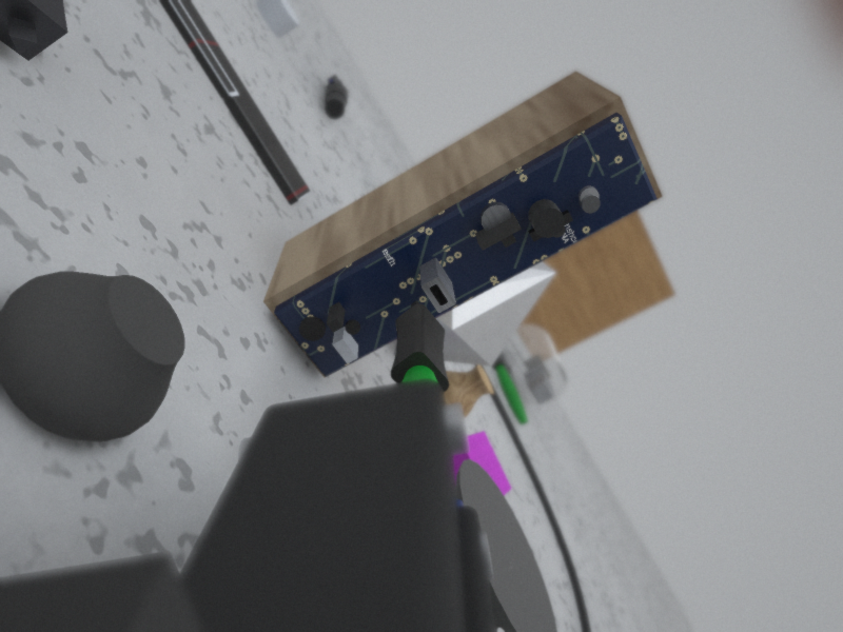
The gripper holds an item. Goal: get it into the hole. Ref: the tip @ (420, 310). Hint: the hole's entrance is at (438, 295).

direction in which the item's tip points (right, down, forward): [-0.01, -0.37, 0.93]
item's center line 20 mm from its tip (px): (420, 345)

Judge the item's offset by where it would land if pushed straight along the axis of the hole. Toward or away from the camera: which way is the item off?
Away from the camera

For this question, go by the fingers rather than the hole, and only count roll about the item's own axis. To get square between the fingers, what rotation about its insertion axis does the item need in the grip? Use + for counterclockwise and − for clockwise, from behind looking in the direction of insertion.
-28°

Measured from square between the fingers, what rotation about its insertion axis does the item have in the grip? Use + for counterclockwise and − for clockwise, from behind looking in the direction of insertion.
28°

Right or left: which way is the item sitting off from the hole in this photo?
left

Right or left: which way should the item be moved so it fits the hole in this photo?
right
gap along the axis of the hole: 2 mm

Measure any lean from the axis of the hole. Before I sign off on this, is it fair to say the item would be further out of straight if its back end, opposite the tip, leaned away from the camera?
No

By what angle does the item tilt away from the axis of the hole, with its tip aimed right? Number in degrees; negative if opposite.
2

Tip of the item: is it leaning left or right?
Right.
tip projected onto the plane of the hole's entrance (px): (420, 306)
